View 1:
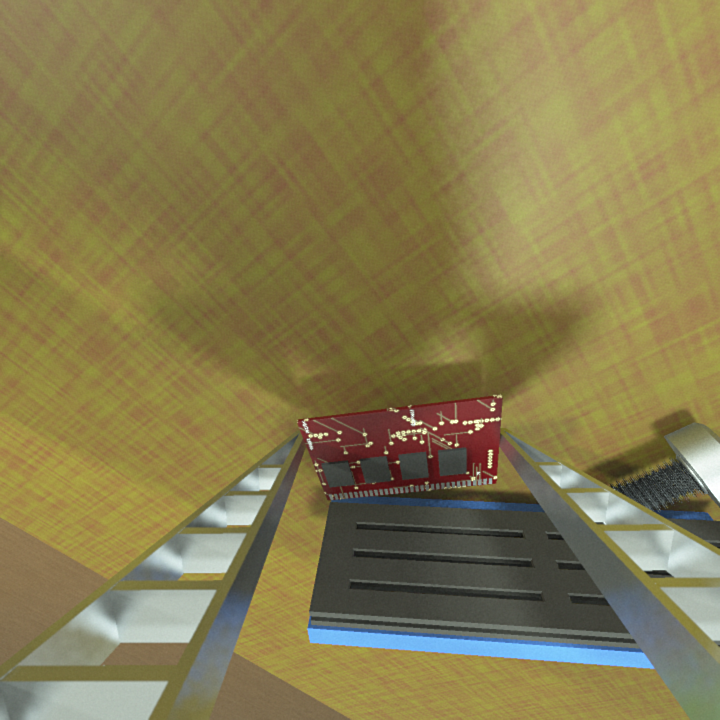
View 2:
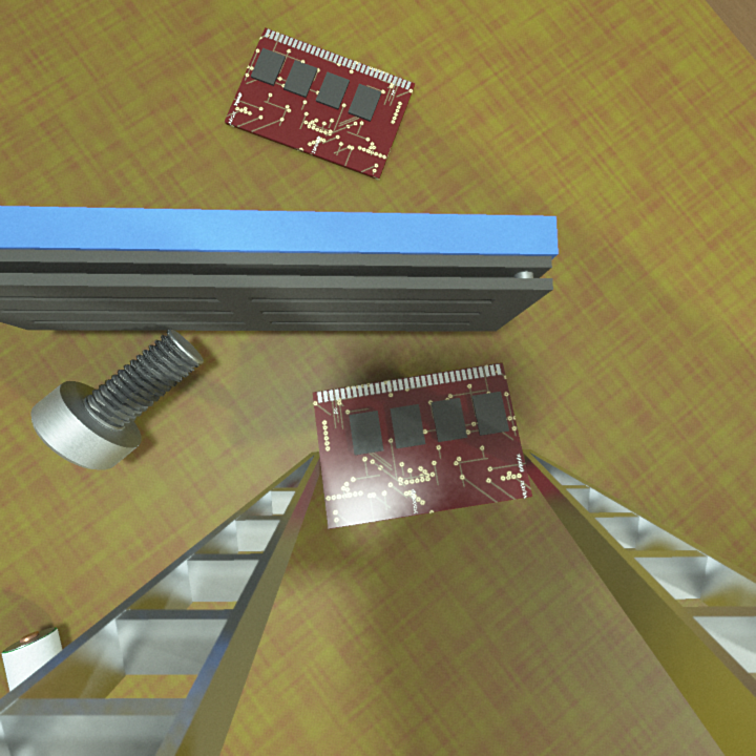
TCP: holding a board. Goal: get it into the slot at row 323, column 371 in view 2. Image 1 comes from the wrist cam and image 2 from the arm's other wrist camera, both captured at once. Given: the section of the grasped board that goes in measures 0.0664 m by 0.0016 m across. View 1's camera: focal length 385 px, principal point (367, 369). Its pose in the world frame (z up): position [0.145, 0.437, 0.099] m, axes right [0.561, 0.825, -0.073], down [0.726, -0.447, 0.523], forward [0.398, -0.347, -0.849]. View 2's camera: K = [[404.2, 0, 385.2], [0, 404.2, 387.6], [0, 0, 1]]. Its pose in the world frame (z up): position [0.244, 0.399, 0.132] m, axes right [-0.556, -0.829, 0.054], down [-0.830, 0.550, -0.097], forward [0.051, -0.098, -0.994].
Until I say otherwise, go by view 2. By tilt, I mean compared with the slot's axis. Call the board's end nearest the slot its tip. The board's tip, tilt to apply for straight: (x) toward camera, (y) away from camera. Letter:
x
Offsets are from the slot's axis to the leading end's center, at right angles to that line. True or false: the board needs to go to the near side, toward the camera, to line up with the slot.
True
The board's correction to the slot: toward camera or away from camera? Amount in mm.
Toward camera, 4.3 mm.
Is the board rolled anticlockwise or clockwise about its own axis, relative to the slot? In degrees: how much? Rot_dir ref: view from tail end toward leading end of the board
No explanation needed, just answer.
4° anticlockwise
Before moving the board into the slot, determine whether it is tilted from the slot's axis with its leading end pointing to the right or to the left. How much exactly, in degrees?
8° left
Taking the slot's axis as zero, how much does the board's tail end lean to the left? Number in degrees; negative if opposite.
-8
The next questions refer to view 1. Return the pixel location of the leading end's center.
(410, 490)
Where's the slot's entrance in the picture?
(438, 529)
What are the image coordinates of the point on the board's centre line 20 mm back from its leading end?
(404, 458)
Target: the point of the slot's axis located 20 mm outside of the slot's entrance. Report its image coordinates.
(442, 496)
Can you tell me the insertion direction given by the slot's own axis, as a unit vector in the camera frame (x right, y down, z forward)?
[0.02, 0.85, 0.52]
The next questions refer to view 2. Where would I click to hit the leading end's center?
(407, 377)
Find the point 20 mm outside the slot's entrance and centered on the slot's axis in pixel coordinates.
(372, 381)
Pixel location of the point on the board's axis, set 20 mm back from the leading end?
(417, 434)
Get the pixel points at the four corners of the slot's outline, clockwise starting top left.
(272, 321), (469, 322), (467, 324), (273, 323)
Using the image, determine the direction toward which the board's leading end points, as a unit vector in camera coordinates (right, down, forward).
[-0.15, -0.97, 0.21]
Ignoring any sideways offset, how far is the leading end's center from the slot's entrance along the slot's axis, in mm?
18.4 mm
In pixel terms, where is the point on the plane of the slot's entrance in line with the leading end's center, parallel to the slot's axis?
(406, 325)
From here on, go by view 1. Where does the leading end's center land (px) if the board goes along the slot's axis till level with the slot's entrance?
(408, 520)
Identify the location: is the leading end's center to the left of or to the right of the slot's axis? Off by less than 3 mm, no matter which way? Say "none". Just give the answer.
Left
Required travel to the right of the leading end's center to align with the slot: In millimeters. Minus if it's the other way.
+12.7
